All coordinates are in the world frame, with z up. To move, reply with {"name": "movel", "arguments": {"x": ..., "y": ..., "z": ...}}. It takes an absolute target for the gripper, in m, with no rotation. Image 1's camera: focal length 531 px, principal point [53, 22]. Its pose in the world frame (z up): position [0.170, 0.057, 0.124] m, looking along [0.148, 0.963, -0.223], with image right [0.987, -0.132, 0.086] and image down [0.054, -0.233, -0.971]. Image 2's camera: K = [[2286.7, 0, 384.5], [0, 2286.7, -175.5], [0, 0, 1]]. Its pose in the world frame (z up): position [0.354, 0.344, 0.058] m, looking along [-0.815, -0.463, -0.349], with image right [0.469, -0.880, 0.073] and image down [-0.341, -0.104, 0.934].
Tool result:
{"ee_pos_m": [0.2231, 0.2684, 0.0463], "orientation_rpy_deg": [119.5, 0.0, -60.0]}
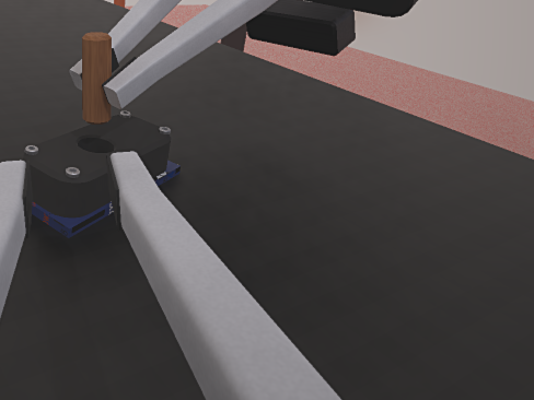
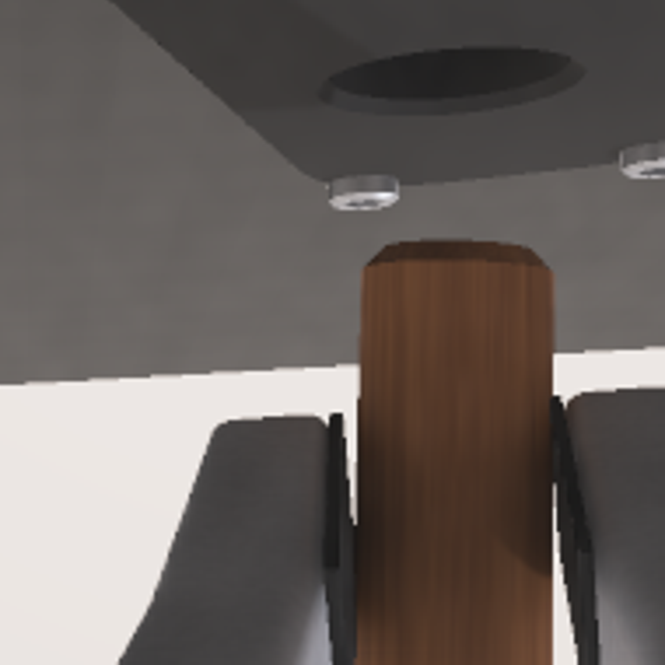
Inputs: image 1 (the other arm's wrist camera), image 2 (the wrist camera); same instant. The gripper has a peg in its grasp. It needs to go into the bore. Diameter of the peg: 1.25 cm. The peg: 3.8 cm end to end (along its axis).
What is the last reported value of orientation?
[119.5, 0.0, -60.0]

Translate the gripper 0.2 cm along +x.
{"name": "movel", "arguments": {"x": 0.2251, "y": 0.2684, "z": 0.0463}}

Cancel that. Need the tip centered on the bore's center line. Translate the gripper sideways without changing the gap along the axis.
{"name": "movel", "arguments": {"x": 0.2240, "y": 0.2684, "z": 0.0463}}
